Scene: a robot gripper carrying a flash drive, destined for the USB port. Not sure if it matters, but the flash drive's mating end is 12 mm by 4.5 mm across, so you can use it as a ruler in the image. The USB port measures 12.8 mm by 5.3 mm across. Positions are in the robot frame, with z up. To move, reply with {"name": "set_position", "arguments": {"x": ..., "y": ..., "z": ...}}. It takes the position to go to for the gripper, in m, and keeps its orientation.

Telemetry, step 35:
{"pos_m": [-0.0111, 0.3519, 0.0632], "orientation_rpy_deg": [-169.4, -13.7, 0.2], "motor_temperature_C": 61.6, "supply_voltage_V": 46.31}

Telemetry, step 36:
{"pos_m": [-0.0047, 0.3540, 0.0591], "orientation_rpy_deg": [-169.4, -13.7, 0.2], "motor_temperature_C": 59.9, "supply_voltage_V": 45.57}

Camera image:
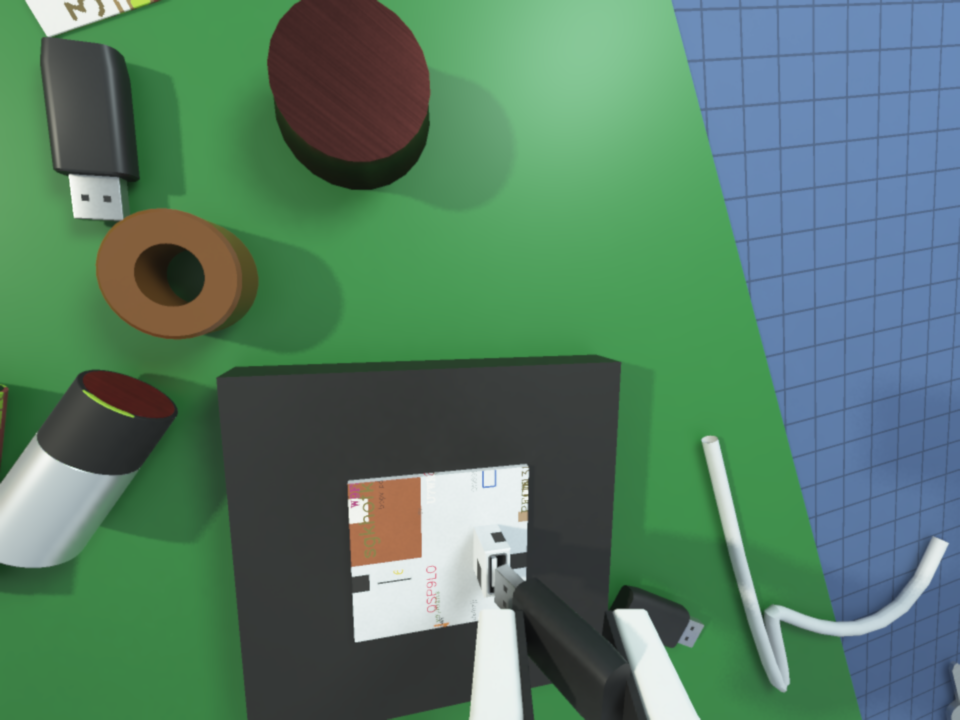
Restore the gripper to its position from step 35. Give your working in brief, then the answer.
Now at [-0.0047, 0.3540, 0.0591]
Move by [-0.0064, -0.0021, 0.0041]
x: -0.0047 - 0.0064 = -0.0111
y: 0.3540 - 0.0021 = 0.3519
z: 0.0591 + 0.0041 = 0.0632
Answer: {"name": "set_position", "arguments": {"x": -0.0111, "y": 0.3519, "z": 0.0632}}

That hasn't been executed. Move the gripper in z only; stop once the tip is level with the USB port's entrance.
{"name": "set_position", "arguments": {"x": -0.0047, "y": 0.3540, "z": 0.0563}}
